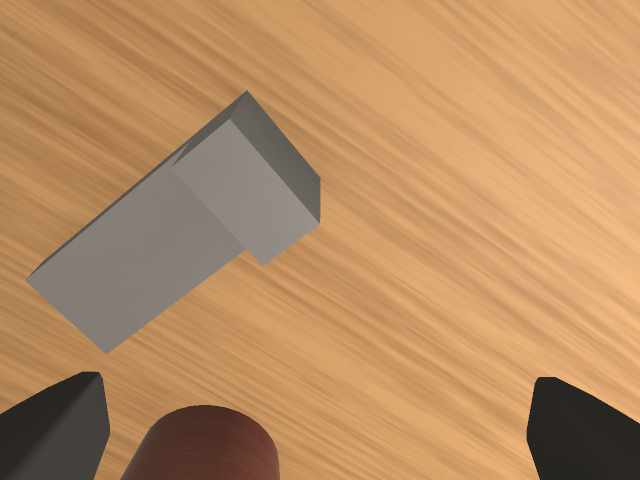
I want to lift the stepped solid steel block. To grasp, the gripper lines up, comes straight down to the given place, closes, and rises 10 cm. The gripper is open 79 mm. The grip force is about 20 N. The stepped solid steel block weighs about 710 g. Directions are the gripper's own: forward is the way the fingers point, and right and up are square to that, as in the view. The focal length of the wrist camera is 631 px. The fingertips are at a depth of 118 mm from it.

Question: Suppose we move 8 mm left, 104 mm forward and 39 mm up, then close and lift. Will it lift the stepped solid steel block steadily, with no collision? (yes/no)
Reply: no

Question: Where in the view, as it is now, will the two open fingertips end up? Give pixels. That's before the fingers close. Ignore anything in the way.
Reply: (169, 90) and (421, 92)

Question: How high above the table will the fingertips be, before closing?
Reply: 16 mm

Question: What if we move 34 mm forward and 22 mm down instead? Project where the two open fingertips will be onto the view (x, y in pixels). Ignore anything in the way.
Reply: (160, 388) and (476, 392)

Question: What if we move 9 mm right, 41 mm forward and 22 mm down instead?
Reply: (200, 372) and (505, 376)

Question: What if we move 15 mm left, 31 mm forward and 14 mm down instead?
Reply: (91, 368) and (420, 372)

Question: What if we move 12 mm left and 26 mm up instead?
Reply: (16, 279) and (481, 285)

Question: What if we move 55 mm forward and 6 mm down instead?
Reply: (173, 292) and (465, 296)

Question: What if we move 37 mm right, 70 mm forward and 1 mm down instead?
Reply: (311, 252) and (585, 255)

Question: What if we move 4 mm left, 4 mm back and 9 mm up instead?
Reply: (69, 374) and (520, 379)
